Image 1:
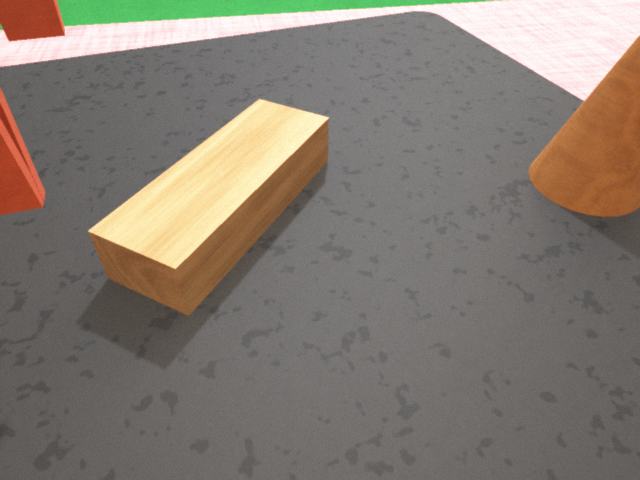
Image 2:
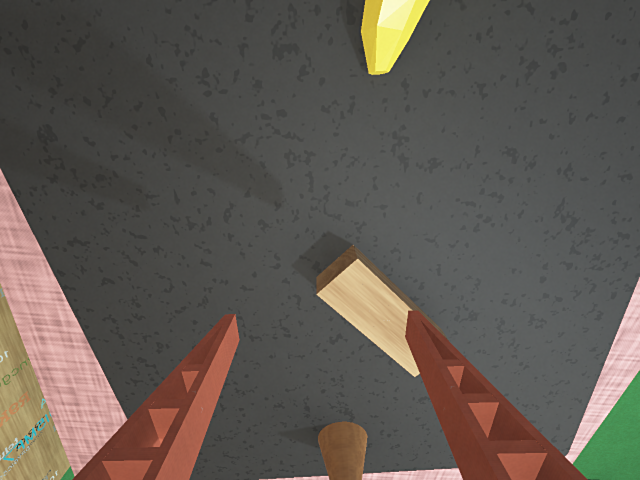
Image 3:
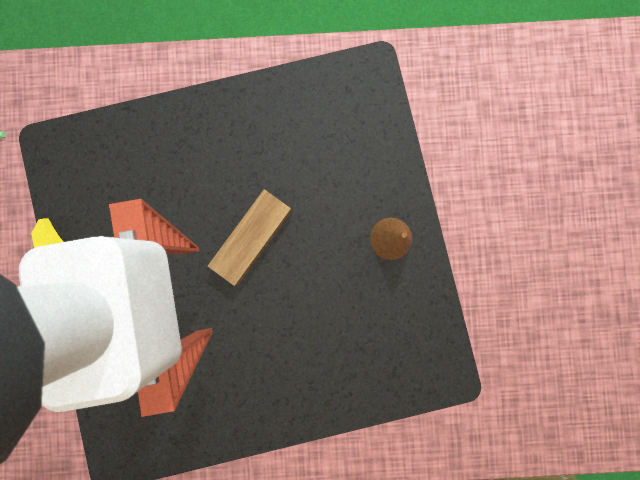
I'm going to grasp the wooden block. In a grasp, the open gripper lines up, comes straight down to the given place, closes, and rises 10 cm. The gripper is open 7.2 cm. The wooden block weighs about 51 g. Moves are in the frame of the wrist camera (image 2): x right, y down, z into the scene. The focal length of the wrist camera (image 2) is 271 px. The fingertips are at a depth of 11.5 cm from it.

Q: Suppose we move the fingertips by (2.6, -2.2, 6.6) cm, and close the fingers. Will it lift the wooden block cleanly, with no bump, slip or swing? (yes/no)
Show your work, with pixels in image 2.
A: Open fingertips: (306, 262) and (413, 260)
Their height above the table: 1.0 cm
Way in: clear.
The fingers overlap it by 1.3 cm from their tips.
They only catch its edge, so the first finger pushes it aside.
Answer: no
